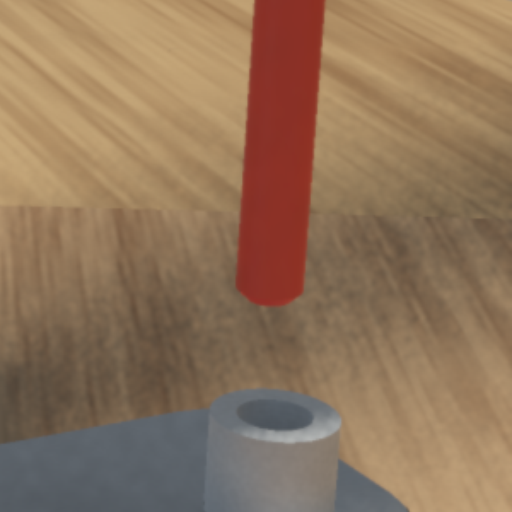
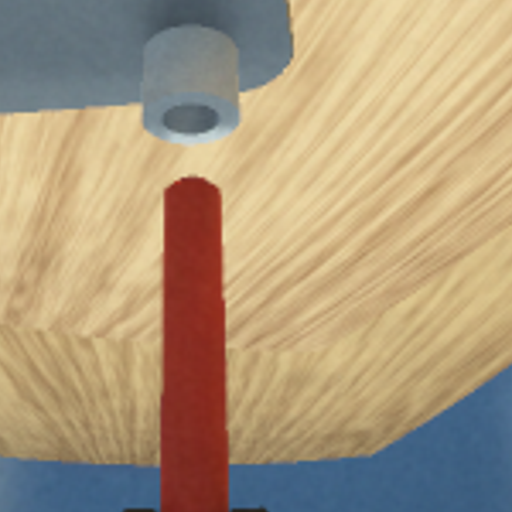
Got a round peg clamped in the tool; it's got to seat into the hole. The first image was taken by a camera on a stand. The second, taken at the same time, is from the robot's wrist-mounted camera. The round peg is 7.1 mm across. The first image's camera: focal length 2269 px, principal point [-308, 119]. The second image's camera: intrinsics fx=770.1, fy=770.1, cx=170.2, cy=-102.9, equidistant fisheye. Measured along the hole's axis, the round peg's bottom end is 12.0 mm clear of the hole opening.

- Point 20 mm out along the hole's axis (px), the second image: [192, 253]
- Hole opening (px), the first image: [275, 414]
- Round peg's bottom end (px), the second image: [192, 184]
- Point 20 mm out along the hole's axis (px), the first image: [287, 238]
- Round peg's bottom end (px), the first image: [268, 298]
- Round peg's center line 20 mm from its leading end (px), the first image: [281, 119]
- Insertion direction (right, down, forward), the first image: [0.01, 0.95, 0.30]
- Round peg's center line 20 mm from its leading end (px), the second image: [193, 336]

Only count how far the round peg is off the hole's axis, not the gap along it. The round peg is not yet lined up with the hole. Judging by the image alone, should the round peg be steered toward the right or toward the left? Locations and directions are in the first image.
Toward the right
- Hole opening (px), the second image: [190, 119]

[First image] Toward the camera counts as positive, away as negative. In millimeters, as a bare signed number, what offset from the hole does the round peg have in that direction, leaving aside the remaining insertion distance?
-3.1

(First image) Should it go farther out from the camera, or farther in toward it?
Farther in toward the camera, 3.1 mm.
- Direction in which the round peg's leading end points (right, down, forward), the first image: [0.01, 0.95, 0.30]
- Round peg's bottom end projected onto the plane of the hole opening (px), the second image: [191, 105]
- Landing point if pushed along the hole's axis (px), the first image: [261, 401]

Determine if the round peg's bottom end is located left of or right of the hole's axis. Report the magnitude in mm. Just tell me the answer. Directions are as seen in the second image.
Right, 0.1 mm
